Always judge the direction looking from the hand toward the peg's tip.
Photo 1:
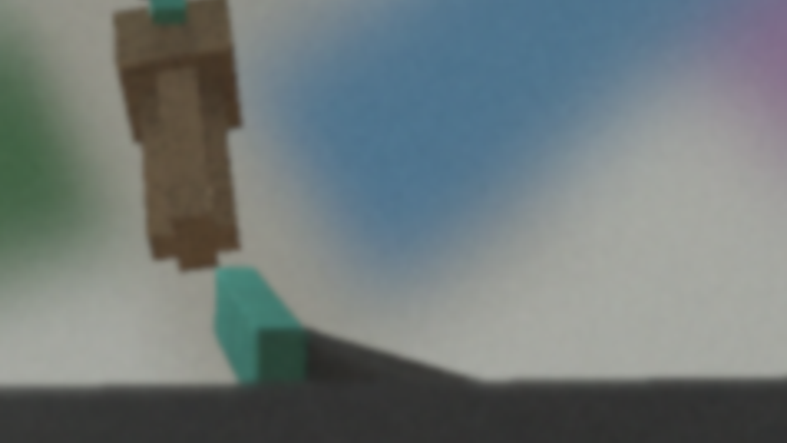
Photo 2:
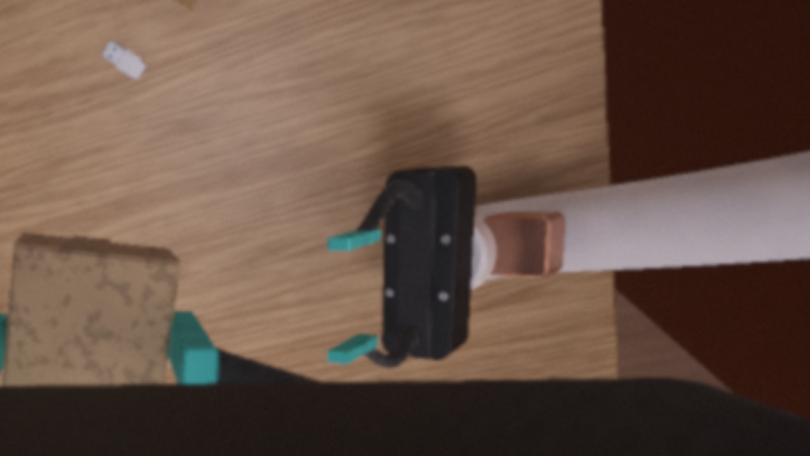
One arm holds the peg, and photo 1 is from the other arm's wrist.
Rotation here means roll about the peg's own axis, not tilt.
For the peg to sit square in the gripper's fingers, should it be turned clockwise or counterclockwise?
counterclockwise
